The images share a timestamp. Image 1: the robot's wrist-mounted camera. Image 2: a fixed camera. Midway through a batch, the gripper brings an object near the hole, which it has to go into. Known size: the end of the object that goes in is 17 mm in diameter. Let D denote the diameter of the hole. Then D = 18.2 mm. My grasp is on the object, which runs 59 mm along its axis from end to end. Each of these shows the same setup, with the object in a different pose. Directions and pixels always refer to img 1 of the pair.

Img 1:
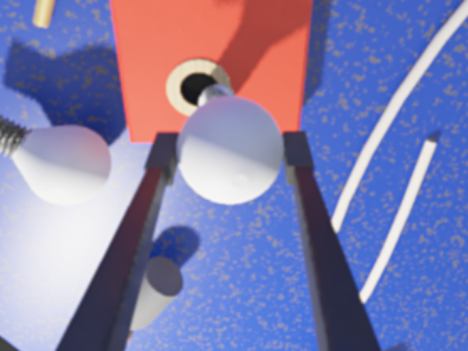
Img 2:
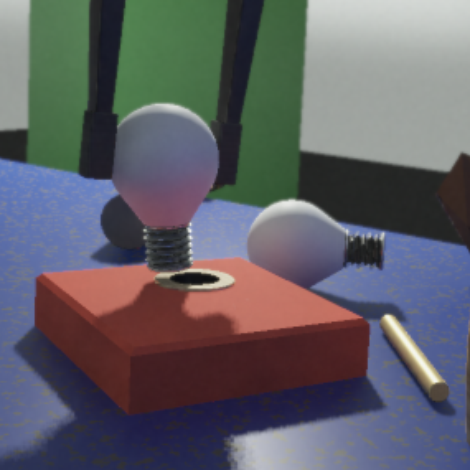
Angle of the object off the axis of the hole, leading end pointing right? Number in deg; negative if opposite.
-5.8

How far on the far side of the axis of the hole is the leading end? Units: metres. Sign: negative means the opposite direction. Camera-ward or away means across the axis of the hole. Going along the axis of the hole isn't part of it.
0.0034

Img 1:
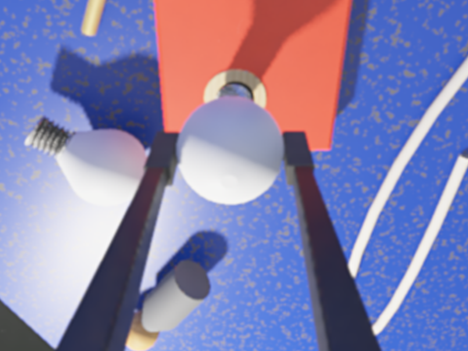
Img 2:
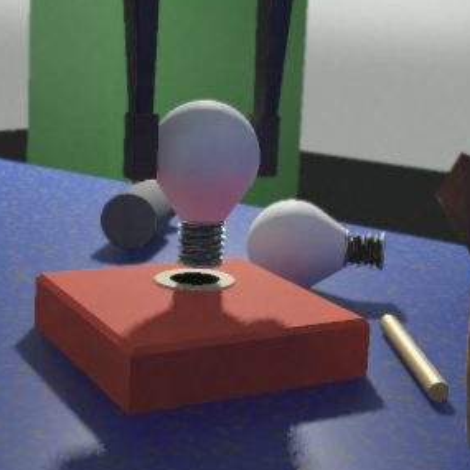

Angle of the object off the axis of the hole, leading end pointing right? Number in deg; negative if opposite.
0.7

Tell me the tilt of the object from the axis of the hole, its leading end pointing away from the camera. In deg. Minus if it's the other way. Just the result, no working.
-1.0

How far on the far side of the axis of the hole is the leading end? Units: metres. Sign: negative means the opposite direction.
-0.0020

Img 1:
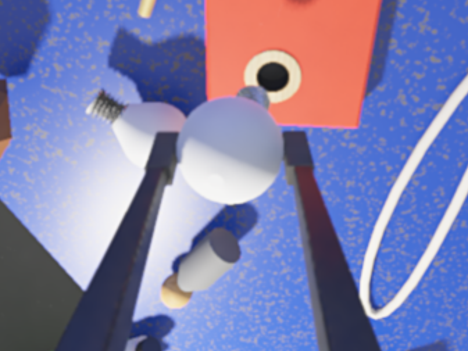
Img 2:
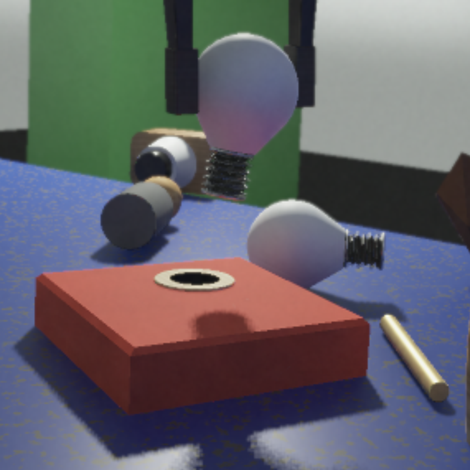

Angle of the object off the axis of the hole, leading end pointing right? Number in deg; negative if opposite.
9.8

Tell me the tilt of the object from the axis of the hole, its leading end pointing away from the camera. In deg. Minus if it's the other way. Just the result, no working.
-0.4

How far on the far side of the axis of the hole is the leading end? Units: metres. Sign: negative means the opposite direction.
-0.0016

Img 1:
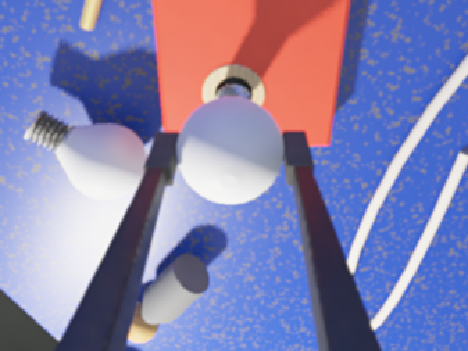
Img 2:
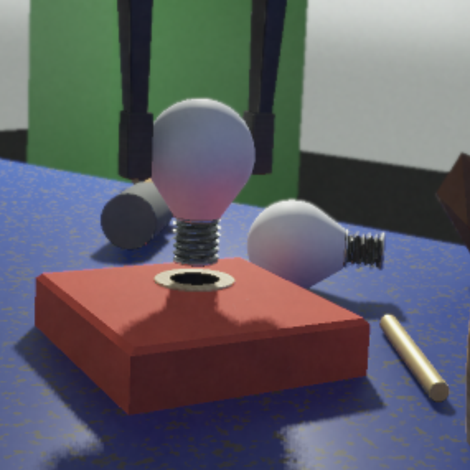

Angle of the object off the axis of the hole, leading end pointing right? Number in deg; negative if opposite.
0.0

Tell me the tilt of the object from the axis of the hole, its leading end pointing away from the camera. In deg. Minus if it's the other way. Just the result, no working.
0.0

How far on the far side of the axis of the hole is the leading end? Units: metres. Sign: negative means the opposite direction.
0.0000

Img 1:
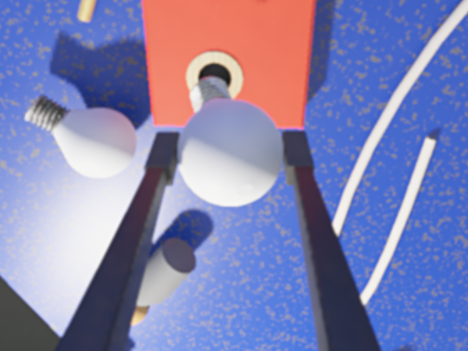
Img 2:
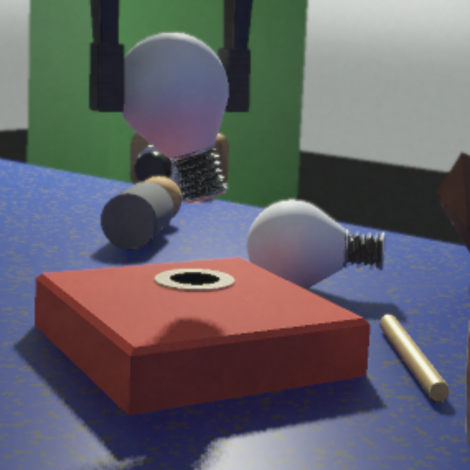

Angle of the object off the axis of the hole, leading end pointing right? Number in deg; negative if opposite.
-17.9

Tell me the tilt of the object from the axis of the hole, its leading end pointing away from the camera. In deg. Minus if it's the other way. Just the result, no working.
-8.5

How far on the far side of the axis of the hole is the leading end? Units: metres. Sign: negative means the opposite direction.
-0.0054

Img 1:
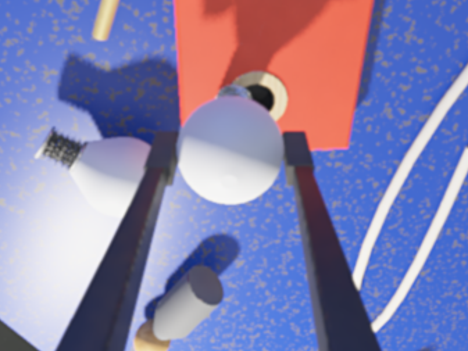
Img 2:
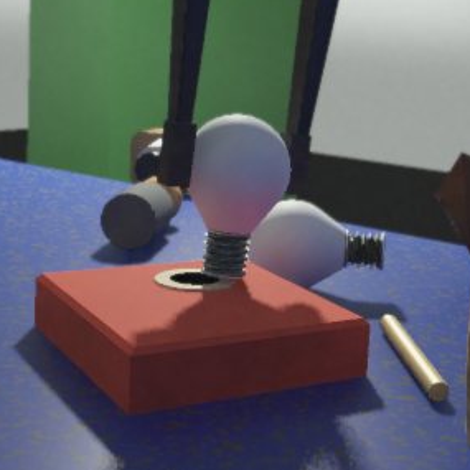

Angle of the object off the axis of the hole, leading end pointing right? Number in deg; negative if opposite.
5.5

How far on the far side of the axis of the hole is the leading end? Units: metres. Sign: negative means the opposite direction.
-0.0035
